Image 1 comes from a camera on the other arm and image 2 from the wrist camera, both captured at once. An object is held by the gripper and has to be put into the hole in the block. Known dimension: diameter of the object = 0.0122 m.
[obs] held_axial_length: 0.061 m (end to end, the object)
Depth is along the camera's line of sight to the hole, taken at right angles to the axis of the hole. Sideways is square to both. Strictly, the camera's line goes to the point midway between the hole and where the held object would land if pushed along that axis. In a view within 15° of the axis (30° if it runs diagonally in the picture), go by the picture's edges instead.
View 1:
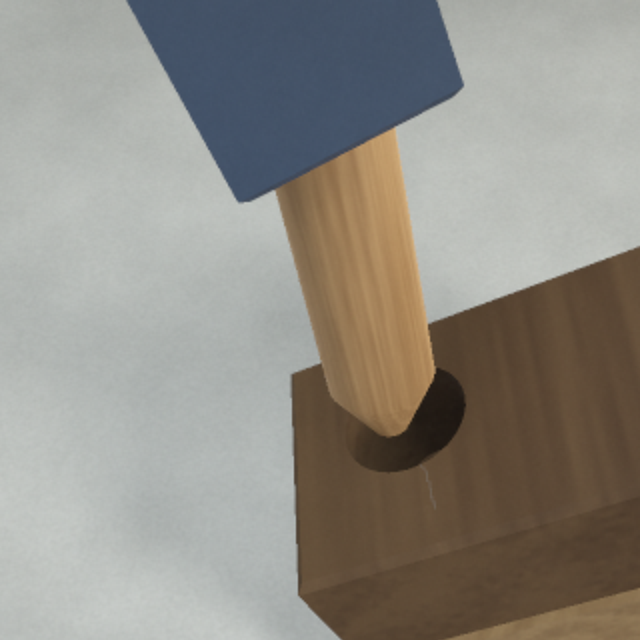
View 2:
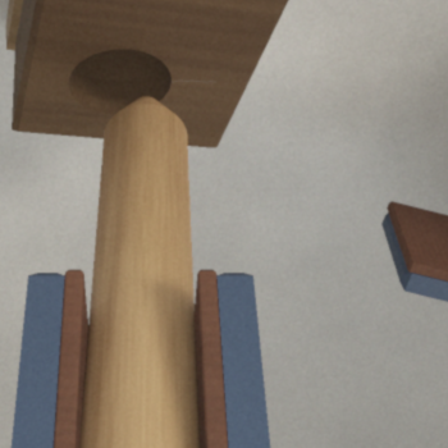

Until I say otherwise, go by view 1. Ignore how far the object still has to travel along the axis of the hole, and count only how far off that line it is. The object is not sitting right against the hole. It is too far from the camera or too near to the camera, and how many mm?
Too near to the camera, by 3.6 mm.
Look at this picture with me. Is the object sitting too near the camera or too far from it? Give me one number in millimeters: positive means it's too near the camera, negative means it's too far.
+3.6 mm
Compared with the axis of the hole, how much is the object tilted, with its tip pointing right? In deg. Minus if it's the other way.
-15
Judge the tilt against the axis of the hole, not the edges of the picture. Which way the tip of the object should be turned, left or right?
It should be turned to the right.
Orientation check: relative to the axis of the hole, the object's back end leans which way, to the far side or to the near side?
far side
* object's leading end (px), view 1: (391, 424)
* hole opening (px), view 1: (404, 418)
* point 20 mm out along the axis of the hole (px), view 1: (335, 308)
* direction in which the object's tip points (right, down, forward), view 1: [0.18, 0.61, 0.77]
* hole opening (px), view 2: (120, 83)
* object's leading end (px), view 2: (146, 107)
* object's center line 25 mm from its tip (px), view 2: (143, 223)
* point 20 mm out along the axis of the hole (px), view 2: (126, 193)
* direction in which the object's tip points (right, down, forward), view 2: [0.02, -0.56, 0.83]
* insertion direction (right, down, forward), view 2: [-0.06, -0.76, 0.65]
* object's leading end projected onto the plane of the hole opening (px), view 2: (144, 87)
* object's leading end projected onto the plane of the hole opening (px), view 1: (404, 443)
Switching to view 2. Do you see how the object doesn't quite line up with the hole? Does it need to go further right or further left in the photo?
It needs to go further left.
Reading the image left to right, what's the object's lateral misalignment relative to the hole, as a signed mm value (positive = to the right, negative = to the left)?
+3.7 mm
